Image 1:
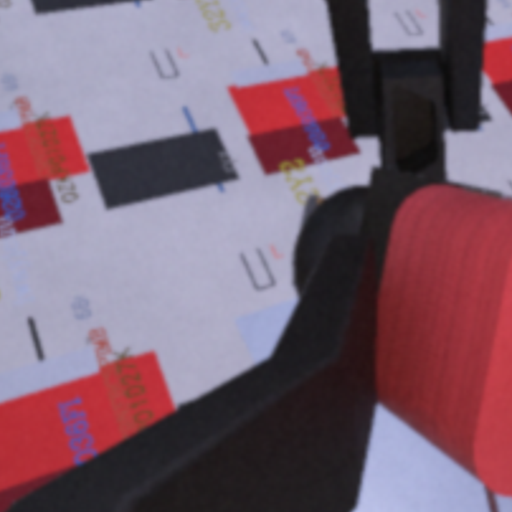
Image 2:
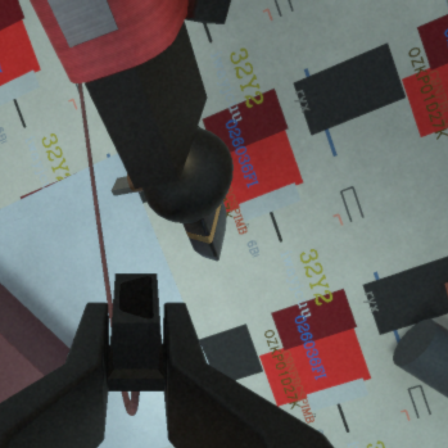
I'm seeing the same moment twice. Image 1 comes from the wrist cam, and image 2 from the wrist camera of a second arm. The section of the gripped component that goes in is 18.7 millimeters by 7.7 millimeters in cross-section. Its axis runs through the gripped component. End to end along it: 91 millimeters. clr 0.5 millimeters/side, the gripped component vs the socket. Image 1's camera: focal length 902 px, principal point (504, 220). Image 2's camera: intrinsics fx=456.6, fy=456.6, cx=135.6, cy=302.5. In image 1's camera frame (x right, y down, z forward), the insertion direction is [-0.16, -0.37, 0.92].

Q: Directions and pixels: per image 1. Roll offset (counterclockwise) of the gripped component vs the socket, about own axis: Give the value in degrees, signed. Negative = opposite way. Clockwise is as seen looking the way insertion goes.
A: -19

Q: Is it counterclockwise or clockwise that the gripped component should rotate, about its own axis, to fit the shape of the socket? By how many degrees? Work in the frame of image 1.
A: Counterclockwise, 19°

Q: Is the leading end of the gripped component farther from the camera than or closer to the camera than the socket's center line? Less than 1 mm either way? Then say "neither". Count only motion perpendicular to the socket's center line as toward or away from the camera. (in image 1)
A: Farther

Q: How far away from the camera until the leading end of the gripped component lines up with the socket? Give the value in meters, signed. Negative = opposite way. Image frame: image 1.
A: -0.0202

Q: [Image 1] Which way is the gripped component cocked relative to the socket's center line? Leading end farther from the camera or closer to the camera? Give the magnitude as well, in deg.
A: Farther, 12°

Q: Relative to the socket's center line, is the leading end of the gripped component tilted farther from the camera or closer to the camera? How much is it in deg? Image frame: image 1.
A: Farther, 12°

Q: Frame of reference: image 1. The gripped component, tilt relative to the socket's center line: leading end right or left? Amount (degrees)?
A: Left, 22°

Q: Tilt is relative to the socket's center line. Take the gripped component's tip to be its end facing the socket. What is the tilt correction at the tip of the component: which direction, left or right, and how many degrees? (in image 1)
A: Right, 22°
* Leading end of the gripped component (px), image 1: (311, 239)
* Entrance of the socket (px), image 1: (415, 133)
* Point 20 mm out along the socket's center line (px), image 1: (423, 163)
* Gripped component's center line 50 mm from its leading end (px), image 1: (420, 289)
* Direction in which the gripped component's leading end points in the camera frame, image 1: [-0.52, -0.14, 0.84]
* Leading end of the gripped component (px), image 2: (213, 244)
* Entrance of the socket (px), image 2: (136, 296)
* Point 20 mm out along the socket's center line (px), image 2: (136, 226)
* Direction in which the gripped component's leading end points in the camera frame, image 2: [0.39, 0.63, 0.67]
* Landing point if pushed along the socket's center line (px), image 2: (211, 259)
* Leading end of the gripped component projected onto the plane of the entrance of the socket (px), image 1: (312, 230)
